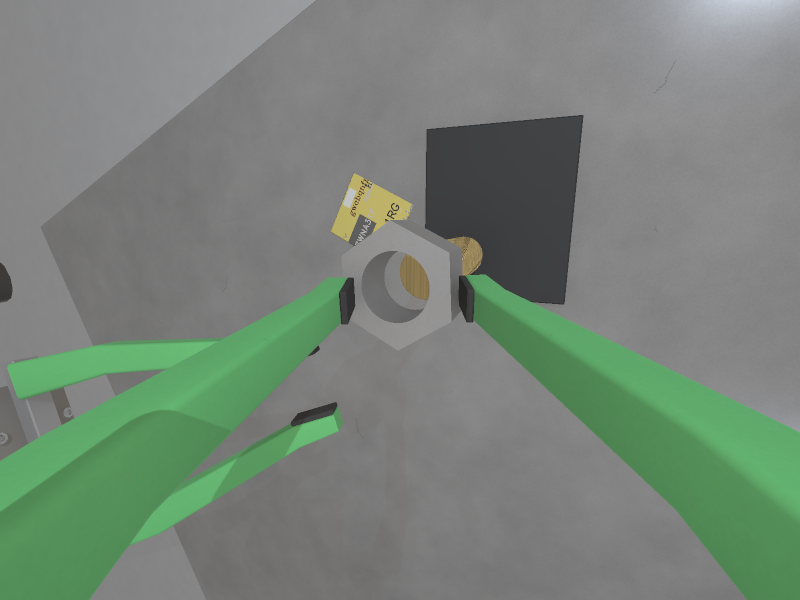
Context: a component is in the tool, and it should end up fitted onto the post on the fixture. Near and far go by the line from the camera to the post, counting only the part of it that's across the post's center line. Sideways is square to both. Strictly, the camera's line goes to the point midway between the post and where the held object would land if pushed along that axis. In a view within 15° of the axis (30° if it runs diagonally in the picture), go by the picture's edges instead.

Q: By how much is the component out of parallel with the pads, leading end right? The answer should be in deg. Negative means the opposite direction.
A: 20

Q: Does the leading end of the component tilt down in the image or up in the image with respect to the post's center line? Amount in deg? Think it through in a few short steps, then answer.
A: Leading end at [413, 278]
20 mm back along its center line: [394, 287]
If it were straight, that would be at [394, 287]
The difference has a component of 0.0 px down in the image
At about 2.97 px/mm, that's 0.0 / 2.97 = 0.0 mm
Its rear end leans asin(0.0 / 20) = 0° that way
So: 0 deg

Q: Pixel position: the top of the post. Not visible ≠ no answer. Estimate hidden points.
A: [424, 273]

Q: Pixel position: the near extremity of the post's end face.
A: [447, 262]

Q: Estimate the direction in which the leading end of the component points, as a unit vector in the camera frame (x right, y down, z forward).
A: [0.35, -0.20, 0.91]

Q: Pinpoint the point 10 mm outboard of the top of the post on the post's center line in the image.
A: [417, 276]

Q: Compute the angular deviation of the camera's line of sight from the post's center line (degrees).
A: 19 deg

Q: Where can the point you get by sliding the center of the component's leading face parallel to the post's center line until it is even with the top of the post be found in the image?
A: [424, 273]
